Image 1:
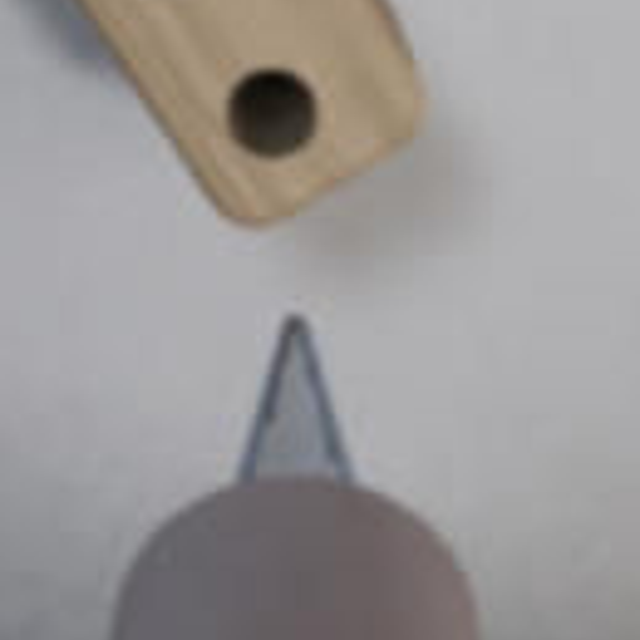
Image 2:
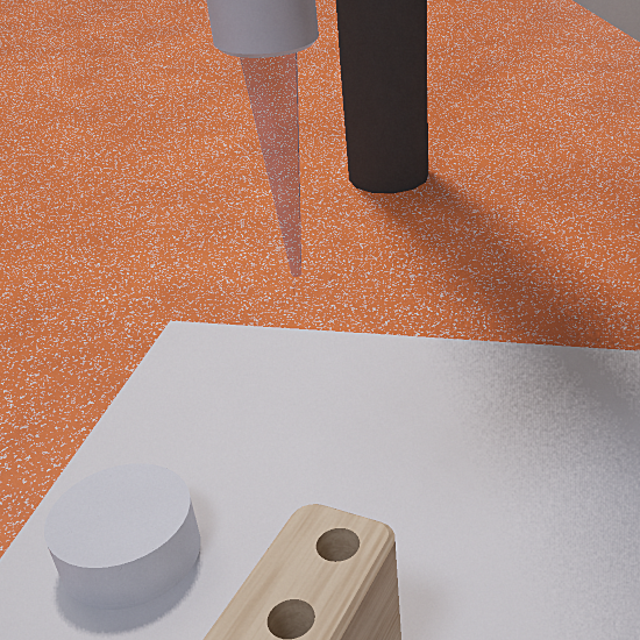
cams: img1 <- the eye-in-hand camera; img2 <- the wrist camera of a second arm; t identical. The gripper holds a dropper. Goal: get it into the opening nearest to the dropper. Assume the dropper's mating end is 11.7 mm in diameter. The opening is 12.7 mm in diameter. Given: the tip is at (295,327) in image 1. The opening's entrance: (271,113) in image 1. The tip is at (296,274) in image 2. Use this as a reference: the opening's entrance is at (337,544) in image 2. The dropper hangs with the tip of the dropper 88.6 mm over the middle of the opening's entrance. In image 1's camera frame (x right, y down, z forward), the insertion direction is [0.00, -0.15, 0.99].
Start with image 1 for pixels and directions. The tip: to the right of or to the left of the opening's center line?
Right
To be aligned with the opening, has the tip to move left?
Yes
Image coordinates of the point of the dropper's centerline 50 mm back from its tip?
(295,610)
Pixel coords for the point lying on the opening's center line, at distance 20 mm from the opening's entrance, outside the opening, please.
(269,148)
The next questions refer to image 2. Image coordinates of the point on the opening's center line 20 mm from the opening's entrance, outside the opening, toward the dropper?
(331,494)
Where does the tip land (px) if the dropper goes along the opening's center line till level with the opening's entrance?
(330,538)
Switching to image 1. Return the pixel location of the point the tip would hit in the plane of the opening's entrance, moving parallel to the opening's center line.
(295,109)
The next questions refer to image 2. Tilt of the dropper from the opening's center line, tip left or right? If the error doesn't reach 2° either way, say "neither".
neither
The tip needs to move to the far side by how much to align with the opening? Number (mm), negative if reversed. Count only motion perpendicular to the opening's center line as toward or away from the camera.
-2.6
